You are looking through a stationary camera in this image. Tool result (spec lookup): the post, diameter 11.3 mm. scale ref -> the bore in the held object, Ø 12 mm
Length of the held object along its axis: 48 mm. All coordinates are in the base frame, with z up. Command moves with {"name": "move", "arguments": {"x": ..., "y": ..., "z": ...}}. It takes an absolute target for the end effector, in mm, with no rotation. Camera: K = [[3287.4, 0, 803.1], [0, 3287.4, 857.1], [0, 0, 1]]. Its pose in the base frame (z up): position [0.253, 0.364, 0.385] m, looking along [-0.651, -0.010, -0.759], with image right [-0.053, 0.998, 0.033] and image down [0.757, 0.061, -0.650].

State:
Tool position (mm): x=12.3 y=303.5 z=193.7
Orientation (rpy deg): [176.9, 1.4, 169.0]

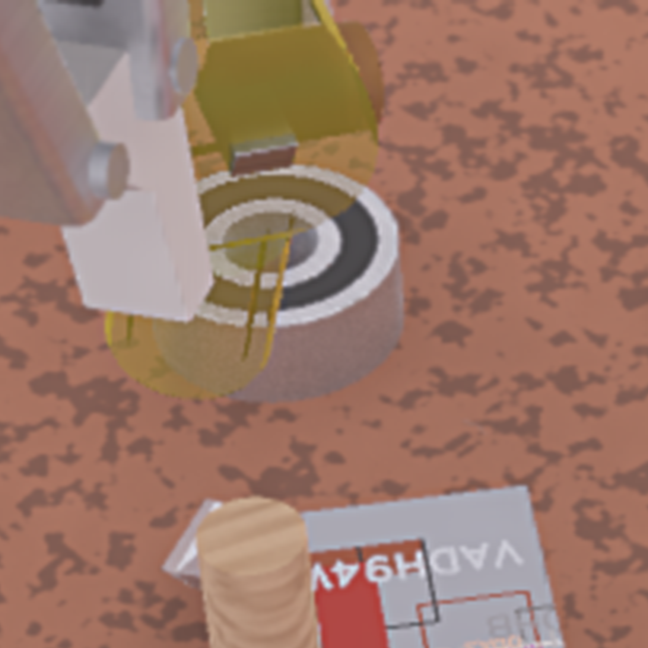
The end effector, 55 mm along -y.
{"name": "move", "arguments": {"x": 12.3, "y": 248.5, "z": 193.7}}
